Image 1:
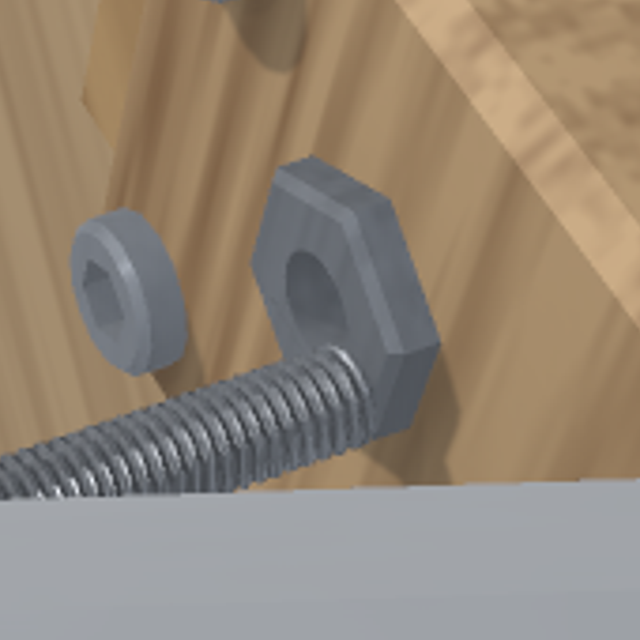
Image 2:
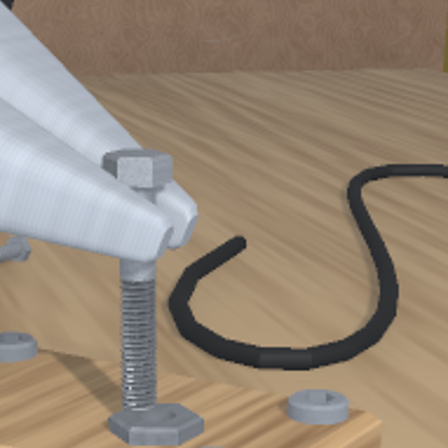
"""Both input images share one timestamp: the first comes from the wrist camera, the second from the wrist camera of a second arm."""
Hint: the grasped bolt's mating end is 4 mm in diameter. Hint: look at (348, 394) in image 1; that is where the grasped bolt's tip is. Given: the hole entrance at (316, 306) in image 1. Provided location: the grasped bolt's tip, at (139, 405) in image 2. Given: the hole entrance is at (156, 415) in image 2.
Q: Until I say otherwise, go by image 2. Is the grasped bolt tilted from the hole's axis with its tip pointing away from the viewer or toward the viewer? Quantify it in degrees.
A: 0°
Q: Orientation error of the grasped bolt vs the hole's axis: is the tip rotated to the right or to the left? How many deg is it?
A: 0°
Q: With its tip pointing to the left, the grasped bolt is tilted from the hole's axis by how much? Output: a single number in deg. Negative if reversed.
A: 0
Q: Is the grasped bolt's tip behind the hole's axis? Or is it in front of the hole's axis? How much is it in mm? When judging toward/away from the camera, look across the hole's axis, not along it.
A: 3 mm behind
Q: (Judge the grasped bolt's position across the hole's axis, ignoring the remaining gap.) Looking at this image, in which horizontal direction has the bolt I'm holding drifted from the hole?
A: To the left.
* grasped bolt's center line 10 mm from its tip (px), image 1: (98, 481)
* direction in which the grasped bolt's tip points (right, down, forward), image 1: [0.92, -0.30, 0.27]
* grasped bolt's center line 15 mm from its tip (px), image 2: (138, 271)
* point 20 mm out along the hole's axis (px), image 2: (155, 230)
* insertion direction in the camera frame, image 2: [-0.01, 0.92, 0.40]
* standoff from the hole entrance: 0 mm
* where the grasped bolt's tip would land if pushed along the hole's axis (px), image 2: (139, 407)
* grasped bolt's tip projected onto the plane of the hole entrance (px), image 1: (351, 393)
